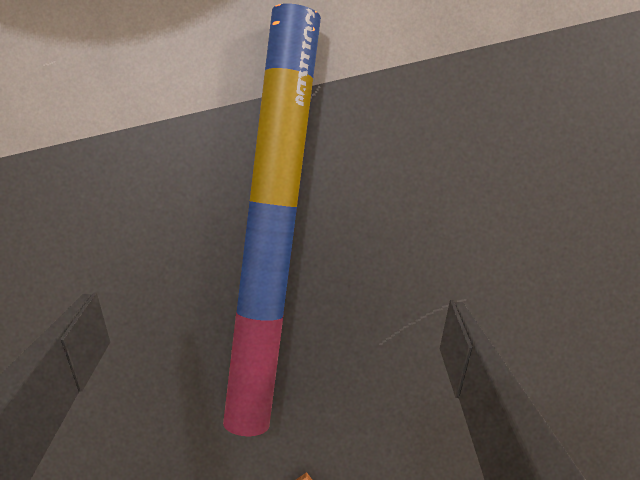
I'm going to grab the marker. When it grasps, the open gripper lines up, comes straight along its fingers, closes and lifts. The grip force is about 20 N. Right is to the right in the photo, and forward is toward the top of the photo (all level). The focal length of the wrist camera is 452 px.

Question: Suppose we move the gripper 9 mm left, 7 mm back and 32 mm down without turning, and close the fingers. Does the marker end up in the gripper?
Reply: Yes.
